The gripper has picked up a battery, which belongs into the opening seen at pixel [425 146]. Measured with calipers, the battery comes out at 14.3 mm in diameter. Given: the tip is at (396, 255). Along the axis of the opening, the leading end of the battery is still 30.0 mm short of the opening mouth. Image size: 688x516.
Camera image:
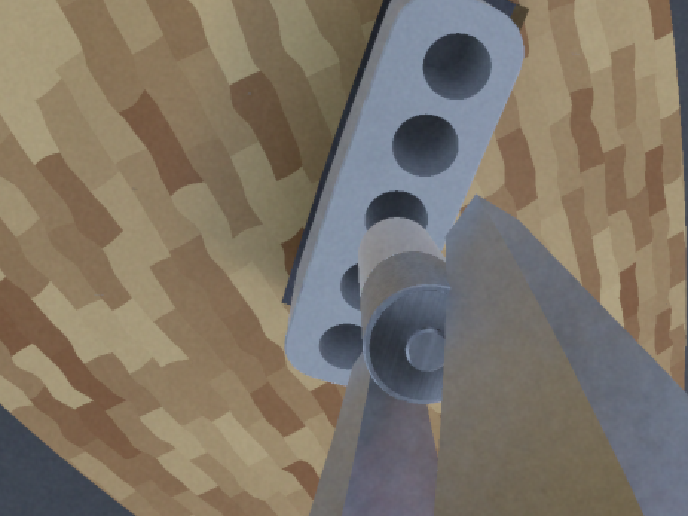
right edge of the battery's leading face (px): (434, 248)
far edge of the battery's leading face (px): (403, 291)
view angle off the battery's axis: 12°
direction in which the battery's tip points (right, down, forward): [-0.11, -0.22, 0.97]
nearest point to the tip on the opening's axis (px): (439, 199)
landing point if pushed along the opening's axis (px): (391, 192)

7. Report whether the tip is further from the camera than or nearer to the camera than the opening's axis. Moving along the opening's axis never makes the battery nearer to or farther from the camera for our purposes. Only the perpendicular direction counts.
further

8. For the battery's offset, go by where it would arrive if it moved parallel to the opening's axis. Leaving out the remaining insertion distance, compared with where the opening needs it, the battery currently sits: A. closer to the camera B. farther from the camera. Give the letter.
B

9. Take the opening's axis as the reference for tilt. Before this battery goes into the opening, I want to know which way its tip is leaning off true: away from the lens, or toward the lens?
Away from the lens

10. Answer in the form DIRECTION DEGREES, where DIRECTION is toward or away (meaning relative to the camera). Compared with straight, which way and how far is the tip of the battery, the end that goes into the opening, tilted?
away 16

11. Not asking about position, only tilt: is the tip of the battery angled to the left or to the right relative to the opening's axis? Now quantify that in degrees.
left, 4°

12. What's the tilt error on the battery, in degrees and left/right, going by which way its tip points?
4° left

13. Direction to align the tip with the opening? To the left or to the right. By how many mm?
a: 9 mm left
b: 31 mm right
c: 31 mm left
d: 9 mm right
d

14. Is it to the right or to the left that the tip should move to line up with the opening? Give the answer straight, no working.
right
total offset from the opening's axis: 13 mm
